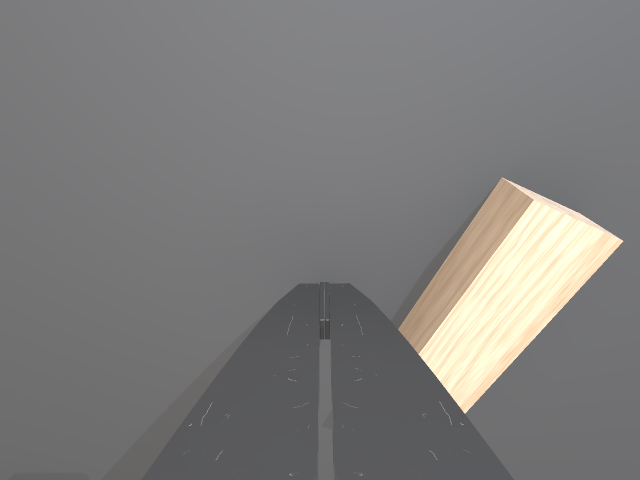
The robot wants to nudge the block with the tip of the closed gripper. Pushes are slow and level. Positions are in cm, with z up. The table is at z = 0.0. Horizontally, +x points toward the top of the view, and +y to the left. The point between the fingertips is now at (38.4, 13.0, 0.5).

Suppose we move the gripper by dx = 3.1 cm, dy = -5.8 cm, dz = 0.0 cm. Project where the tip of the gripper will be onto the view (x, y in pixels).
(521, 204)

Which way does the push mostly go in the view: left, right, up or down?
right

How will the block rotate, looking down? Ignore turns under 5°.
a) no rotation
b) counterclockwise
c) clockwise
c

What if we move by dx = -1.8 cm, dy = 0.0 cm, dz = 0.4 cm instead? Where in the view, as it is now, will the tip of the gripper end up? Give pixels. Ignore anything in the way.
(324, 341)
